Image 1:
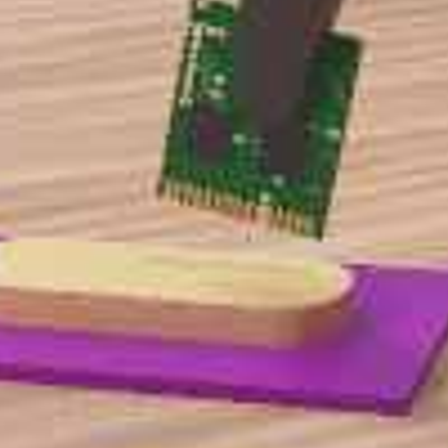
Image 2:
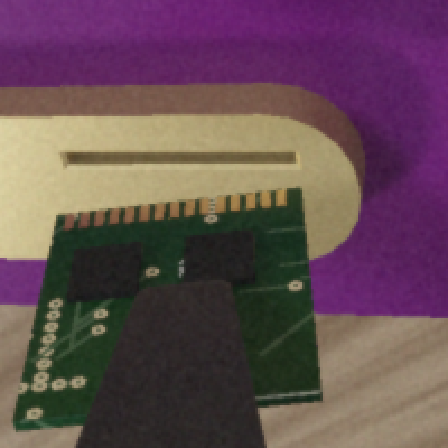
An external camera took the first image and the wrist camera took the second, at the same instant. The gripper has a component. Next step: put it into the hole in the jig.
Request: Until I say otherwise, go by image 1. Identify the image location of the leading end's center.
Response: (239, 217)
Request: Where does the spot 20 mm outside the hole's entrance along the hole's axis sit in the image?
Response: (225, 165)
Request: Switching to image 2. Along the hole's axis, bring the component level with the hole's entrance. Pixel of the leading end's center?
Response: (194, 160)
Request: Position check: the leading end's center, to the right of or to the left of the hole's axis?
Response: right
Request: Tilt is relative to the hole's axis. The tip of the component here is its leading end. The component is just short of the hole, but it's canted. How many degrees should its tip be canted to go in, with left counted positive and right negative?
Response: -8°
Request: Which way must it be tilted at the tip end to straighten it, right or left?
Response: right
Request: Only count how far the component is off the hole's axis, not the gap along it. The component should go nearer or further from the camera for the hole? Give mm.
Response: Further, 1.1 mm.
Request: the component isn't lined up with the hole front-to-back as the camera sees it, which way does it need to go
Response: back, away from the camera
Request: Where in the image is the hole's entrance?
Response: (178, 160)
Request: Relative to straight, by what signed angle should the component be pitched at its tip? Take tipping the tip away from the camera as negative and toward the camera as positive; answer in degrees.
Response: +9°
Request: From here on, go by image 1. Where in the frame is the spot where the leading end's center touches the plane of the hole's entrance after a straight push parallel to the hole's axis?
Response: (240, 266)
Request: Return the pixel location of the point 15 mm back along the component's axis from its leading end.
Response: (253, 142)
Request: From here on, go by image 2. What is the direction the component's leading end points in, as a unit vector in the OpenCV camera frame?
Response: [0.00, -0.57, 0.82]
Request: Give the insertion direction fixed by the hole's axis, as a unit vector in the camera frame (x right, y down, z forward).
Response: [0.19, -0.64, 0.74]
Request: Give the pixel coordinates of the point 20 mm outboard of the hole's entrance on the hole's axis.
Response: (143, 255)
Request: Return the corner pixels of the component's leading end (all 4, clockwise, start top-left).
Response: (56, 213), (301, 186), (302, 196), (59, 223)
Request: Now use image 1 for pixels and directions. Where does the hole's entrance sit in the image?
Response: (228, 265)
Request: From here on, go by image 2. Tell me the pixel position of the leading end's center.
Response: (179, 205)
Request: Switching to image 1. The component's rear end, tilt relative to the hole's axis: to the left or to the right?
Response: right
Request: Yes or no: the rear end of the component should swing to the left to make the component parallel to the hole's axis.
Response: yes
